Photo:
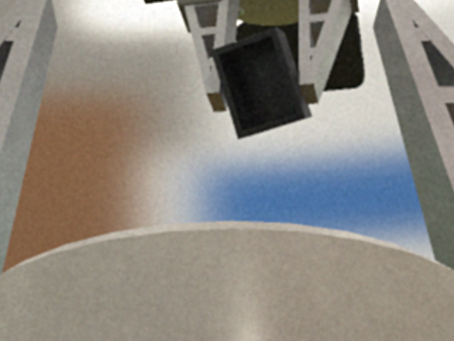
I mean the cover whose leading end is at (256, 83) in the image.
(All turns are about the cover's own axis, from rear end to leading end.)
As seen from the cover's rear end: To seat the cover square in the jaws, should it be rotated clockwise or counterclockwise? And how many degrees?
13° counterclockwise
